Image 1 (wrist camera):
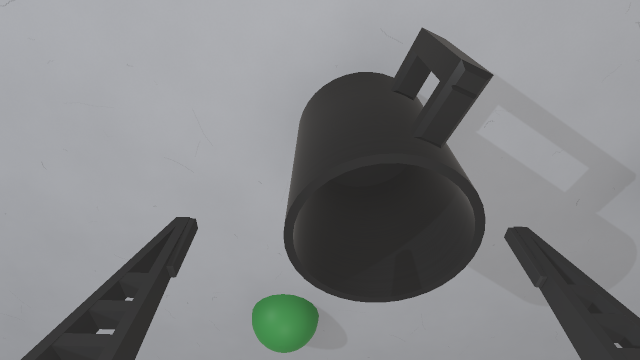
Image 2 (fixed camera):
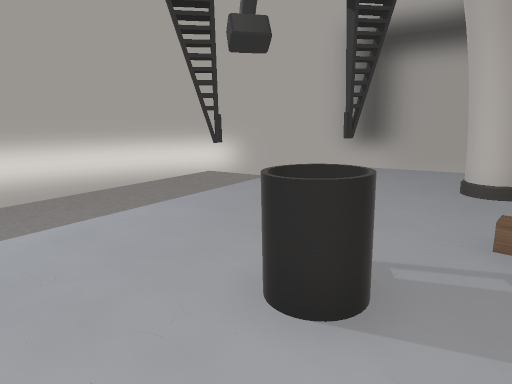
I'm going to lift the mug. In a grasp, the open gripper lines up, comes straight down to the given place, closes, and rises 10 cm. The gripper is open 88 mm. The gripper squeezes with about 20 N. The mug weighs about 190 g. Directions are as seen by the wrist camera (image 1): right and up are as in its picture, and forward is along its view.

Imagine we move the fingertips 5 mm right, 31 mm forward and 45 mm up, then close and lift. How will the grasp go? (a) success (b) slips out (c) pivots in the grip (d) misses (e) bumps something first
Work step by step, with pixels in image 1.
Open fingertips: (241, 91) and (474, 99)
Their height above the table: 53 mm
Way in: clear.
The fingers overlap it by 20 mm from their tips.
Width at the pads: 11 mm
Once gripped, the pads press on it head-on.
Weight: about 190 g
Center of mass: (374, 159), 40 mm horizontally from the middle of where it's gripped
The pads can hold that.
Answer: a

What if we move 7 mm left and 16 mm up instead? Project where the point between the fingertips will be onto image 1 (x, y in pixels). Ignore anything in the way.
(327, 172)

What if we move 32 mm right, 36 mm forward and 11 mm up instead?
(424, 185)
